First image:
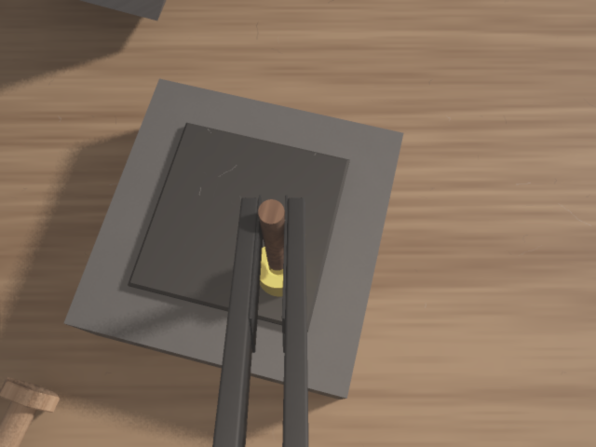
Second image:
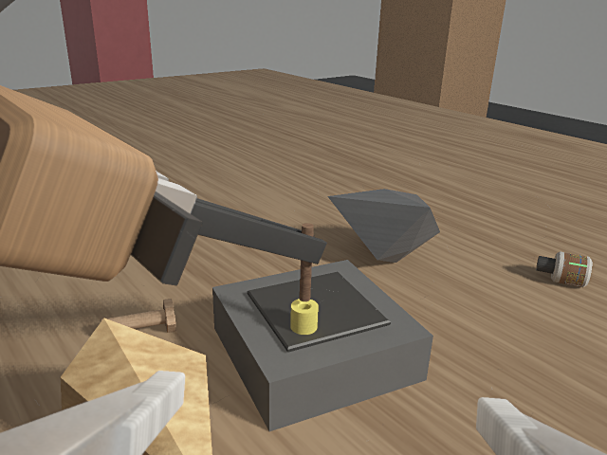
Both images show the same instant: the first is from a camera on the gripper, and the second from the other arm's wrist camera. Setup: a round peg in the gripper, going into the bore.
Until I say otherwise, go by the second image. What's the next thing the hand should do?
It's lined up and straight, so push it straight in.
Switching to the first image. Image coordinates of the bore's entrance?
[278, 264]
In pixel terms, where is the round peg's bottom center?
[277, 261]
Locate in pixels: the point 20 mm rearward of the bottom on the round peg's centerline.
[275, 241]
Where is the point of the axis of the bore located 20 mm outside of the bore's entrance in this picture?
[275, 246]
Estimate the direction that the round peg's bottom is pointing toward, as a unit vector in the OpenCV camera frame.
[0.00, 0.33, 0.94]
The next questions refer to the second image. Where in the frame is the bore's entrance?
[304, 305]
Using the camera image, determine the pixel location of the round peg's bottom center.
[304, 298]
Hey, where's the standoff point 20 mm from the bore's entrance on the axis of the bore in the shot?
[305, 273]
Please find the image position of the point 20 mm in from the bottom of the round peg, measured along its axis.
[306, 266]
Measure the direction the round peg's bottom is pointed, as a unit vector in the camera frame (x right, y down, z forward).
[-0.03, 0.91, 0.41]
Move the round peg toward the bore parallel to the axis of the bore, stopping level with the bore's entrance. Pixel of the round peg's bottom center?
[304, 305]
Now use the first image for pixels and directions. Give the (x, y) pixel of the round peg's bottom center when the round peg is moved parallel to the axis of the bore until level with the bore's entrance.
[277, 264]
